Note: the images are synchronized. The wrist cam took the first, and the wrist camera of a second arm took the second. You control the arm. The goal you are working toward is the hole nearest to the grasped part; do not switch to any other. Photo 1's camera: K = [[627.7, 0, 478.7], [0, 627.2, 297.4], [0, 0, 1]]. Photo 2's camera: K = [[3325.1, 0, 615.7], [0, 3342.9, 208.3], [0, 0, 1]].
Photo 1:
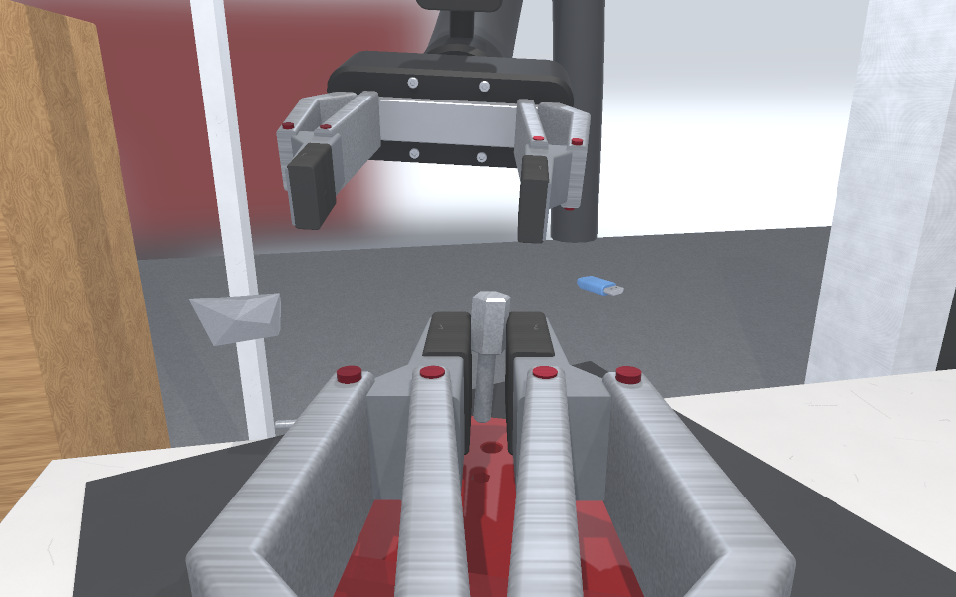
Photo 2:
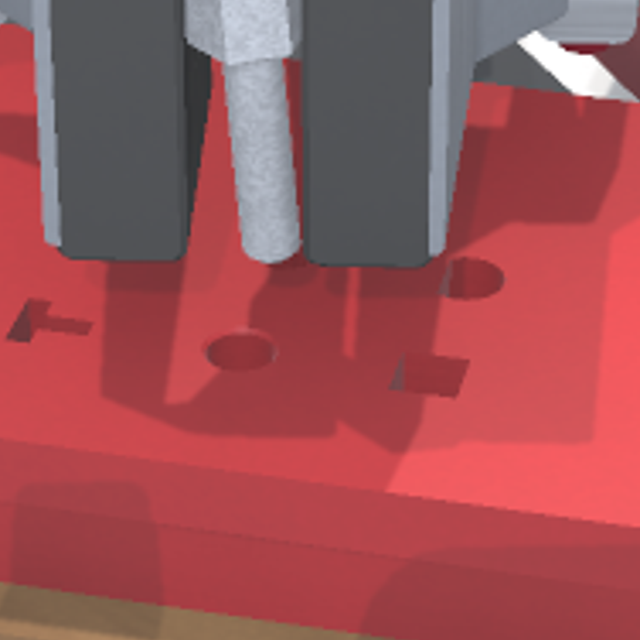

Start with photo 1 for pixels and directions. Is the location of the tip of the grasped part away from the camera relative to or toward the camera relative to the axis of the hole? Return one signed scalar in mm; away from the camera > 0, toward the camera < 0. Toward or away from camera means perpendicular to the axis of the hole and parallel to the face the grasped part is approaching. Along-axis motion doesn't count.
-0.9

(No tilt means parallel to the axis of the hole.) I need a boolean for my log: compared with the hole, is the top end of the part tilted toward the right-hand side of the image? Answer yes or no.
yes

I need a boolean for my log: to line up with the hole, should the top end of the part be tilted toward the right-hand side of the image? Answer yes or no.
no

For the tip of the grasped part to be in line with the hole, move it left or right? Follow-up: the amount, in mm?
2.4 mm right

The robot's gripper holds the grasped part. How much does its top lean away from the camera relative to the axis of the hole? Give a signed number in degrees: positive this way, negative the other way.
2
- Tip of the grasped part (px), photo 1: [481, 420]
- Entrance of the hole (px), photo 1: [491, 447]
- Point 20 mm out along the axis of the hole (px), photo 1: [491, 373]
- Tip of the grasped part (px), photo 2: [272, 251]
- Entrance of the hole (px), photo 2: [240, 348]
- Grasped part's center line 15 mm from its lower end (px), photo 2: [254, 76]
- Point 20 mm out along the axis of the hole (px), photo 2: [236, 114]
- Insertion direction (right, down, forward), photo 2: [-0.05, 0.85, 0.53]
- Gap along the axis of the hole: 8.0 mm
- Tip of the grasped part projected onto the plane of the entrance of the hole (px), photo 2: [273, 342]
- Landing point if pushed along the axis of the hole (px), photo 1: [481, 449]
